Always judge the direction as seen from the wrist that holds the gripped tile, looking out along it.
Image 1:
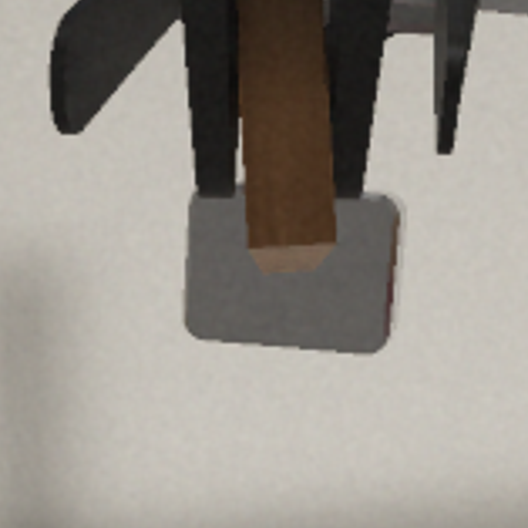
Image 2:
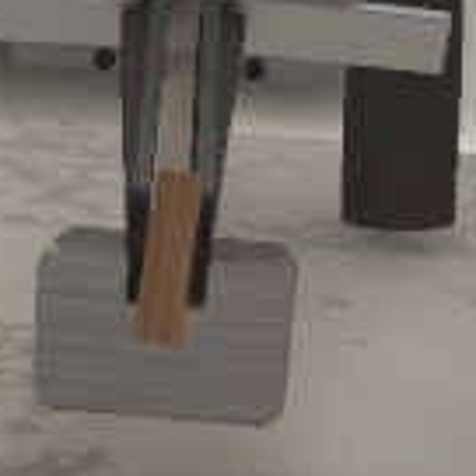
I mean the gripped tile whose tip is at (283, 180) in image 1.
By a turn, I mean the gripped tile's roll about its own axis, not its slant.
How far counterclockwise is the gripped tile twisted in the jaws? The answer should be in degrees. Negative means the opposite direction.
+5
